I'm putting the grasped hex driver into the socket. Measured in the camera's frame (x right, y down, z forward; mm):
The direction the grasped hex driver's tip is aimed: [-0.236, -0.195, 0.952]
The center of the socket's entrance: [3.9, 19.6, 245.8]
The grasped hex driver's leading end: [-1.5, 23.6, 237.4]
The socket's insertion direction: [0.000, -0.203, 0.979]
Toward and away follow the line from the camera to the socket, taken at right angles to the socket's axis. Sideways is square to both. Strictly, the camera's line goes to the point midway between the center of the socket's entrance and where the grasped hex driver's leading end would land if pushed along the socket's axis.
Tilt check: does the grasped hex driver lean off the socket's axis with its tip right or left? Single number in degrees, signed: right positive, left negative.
-14

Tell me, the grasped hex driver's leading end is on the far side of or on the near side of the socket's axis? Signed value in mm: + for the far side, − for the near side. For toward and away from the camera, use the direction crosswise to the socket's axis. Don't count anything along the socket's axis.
+2.2

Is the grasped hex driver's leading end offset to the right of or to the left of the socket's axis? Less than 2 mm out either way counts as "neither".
Left
